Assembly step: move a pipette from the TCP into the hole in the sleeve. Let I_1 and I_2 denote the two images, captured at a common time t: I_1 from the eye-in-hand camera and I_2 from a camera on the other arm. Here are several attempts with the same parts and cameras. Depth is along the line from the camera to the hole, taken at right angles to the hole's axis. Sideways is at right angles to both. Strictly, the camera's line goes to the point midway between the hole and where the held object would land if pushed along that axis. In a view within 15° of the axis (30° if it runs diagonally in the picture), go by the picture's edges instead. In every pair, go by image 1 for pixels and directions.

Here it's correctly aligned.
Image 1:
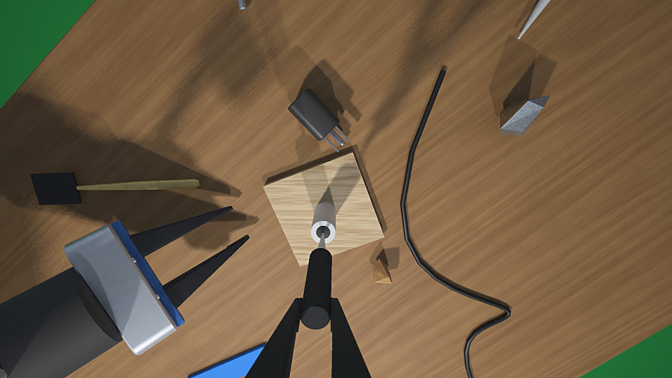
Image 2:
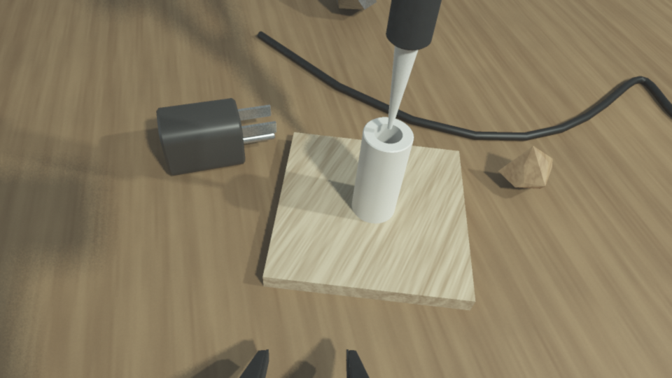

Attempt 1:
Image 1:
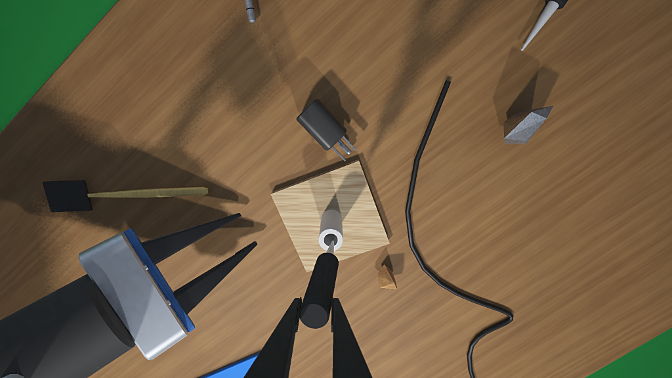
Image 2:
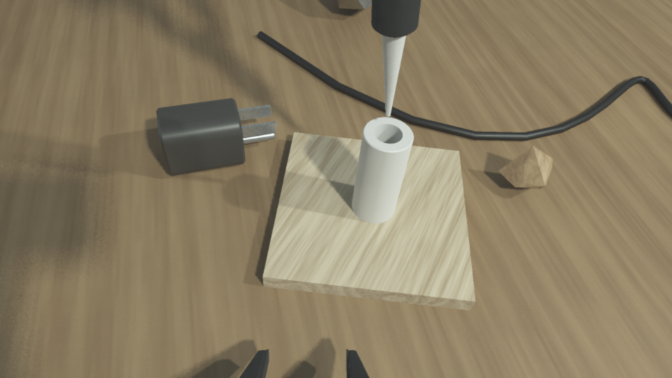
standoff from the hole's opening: 7.2 mm

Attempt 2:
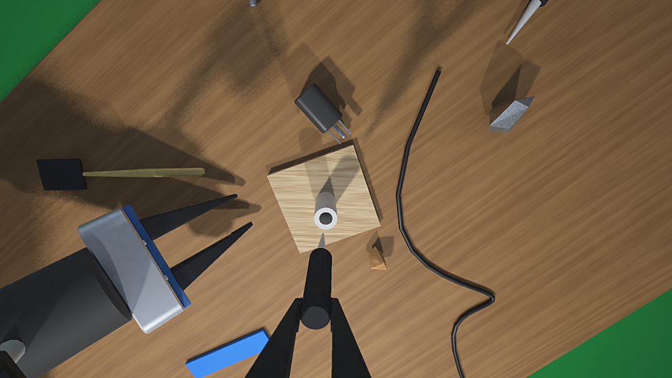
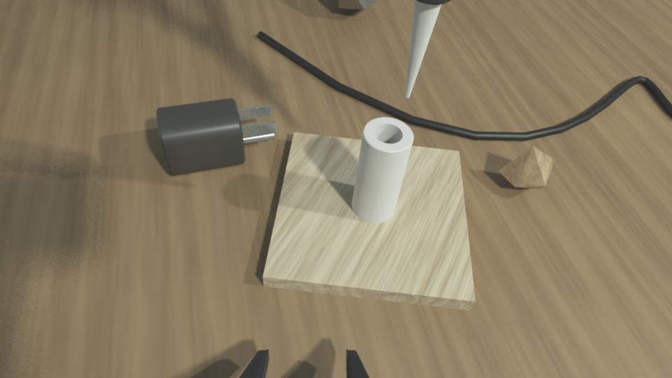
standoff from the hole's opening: 22.2 mm

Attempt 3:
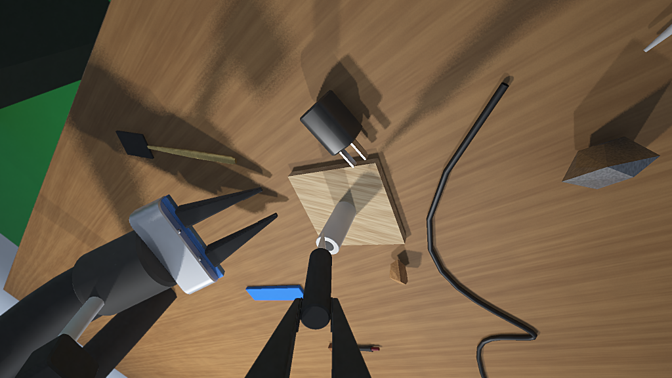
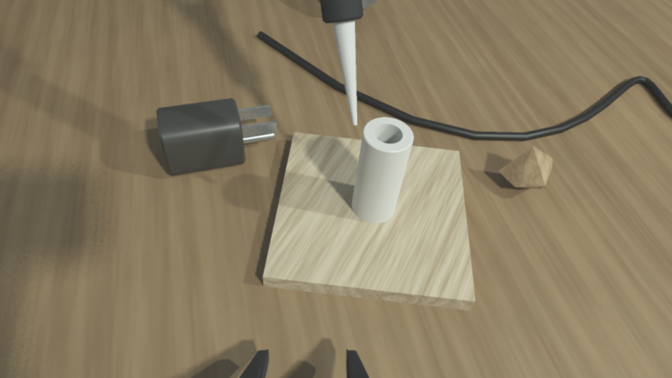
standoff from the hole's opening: 0.6 mm

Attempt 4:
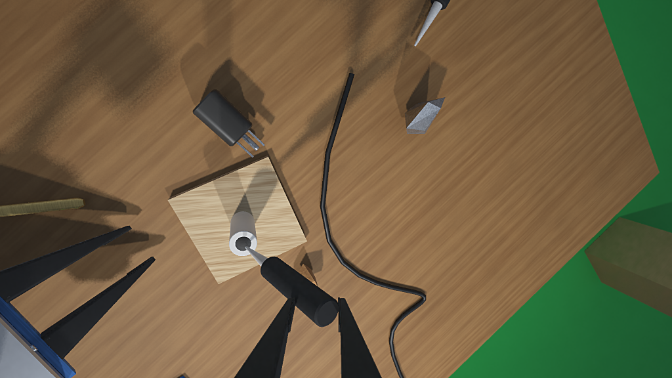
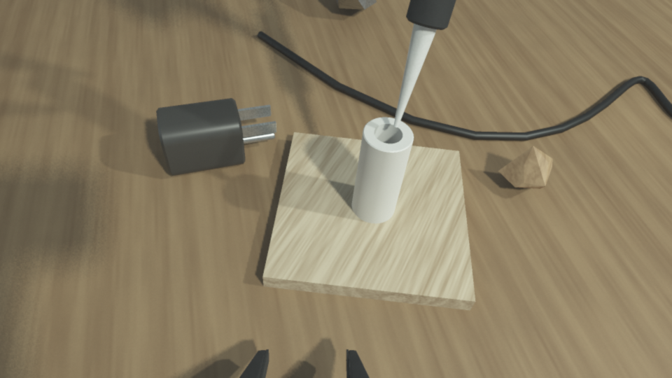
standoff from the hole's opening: 3.1 mm

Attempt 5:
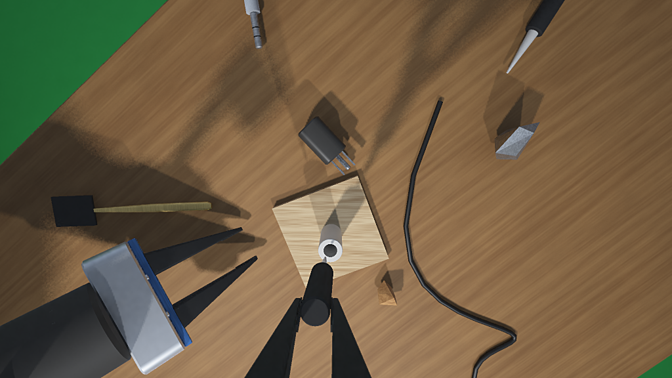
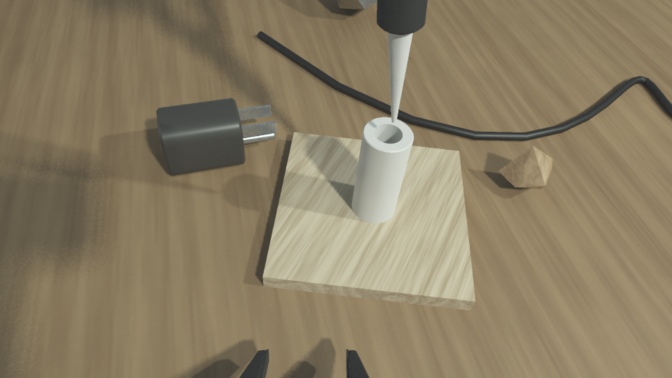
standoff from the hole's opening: 10.4 mm
